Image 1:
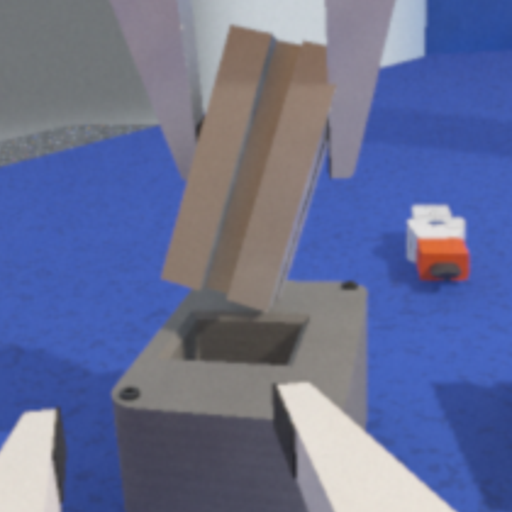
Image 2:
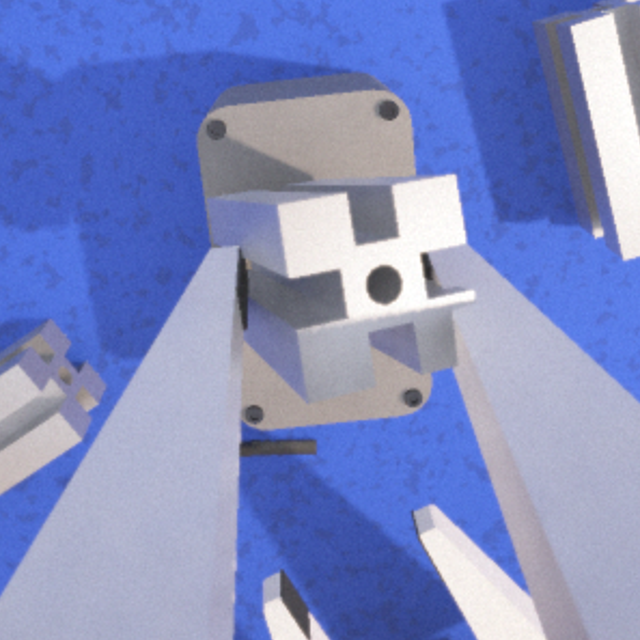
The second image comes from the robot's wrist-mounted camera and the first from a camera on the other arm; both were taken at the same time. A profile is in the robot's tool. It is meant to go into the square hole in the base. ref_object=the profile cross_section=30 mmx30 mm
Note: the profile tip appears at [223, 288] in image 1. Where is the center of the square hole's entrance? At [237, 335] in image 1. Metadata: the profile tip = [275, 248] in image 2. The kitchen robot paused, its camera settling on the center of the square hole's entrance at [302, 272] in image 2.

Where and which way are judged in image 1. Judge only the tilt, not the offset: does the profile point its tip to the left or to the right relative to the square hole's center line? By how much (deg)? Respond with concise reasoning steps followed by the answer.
Tip at [223, 288]
50 mm back along its center line: [274, 114]
If it were straight, that would be at [212, 110]
The difference has a component of 62.3 px to the right
At about 3.78 px/mm, that's 62.3 / 3.78 = 16.5 mm
Its tail end leans asin(16.5 / 50) = 19° that way, so its tip points to the left
Final answer: Left, 19°
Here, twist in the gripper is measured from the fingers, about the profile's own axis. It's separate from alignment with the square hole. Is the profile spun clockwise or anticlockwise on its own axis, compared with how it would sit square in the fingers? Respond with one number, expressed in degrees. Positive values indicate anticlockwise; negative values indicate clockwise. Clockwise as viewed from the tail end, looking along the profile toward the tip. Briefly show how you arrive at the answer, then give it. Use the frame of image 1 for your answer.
Across its tip, its midline runs from [174, 272] to [274, 304]
Square in the fingers, that would run from [175, 272] to [274, 304]
So it's rolled about 2° anticlockwise
Final answer: 2
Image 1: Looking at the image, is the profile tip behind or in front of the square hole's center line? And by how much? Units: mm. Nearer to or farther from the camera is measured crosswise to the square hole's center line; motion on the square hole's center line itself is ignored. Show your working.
Image 1: tip at [223, 288], square hole at [237, 335]
Image 2: tip at [275, 248], square hole at [302, 272]
Let g be the gap along the axis, d the offset away from image 1's camera, and s the offset to the right in image 1
s ≈ -3.0 mm
In image 1 it looks 13.6 mm out along the axis: 0.92 g + 0.39 d = 13.6
In image 2 it looks -6.5 mm out along the axis: 0.38 g - 0.89 d - 0.25 s = -6.5
Solving: g = 9.6 mm, d = 12.2 mm
Final answer: Behind, 12.2 mm
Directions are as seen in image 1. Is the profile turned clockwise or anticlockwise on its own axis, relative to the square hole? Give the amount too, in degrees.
Anticlockwise, 1°
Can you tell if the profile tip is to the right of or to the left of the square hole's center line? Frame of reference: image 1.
Left
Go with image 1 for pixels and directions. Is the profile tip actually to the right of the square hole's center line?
No
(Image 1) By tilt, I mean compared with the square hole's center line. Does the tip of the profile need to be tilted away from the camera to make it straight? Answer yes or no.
yes
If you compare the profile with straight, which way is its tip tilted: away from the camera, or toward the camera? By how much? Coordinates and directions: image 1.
Toward the camera, 9 degrees
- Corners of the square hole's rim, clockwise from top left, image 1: [196, 312], [303, 316], [285, 362], [165, 355]
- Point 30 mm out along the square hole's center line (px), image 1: [231, 229]
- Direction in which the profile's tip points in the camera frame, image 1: [-0.25, 0.95, 0.21]
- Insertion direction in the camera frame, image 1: [0.10, 0.94, 0.33]
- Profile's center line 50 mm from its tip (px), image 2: [344, 271]
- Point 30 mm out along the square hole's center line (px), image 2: [306, 324]
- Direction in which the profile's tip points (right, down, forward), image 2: [-0.27, 0.06, 0.96]
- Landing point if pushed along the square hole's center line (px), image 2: [275, 235]
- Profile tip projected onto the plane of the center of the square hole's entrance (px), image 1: [225, 319]
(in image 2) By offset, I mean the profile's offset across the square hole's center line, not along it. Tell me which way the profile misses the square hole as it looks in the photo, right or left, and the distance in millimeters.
Left, 6.7 millimeters
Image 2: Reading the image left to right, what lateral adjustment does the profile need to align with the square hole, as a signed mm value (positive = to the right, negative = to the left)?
+6.7 mm
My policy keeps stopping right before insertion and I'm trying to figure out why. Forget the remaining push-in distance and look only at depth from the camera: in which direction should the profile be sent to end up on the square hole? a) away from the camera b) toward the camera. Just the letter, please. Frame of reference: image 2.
a
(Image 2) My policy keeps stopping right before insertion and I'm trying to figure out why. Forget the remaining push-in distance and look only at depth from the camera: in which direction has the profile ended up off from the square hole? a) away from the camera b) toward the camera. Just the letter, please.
b
